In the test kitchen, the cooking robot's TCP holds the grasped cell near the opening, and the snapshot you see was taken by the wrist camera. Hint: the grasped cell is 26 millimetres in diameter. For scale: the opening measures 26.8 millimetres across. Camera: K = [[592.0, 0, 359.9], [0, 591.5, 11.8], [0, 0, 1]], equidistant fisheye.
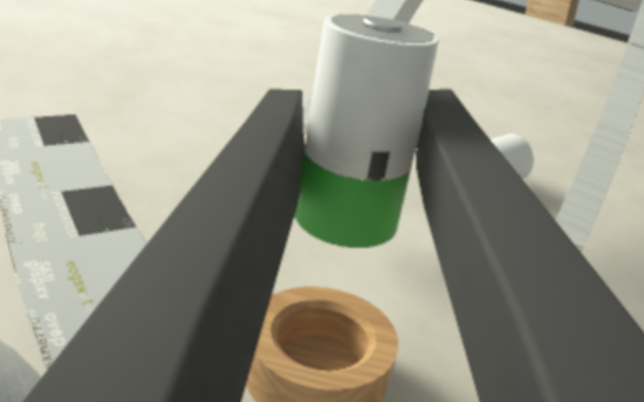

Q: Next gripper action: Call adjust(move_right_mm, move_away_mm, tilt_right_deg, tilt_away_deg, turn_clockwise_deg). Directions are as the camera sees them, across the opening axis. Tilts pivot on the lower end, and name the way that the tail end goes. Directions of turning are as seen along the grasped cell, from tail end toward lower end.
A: adjust(-0.1, 1.6, 0, -2, 0)
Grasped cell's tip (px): (345, 220)
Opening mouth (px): (323, 333)
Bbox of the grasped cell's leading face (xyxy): [294, 194, 396, 249]
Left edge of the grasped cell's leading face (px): (294, 210)
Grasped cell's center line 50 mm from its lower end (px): (382, 27)
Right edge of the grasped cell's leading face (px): (397, 229)
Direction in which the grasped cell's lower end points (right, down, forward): [-0.17, 0.97, 0.18]
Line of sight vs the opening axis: 46 degrees
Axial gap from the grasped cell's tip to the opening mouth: 42.1 mm
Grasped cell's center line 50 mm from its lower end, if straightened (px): (381, 29)
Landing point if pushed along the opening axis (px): (323, 337)
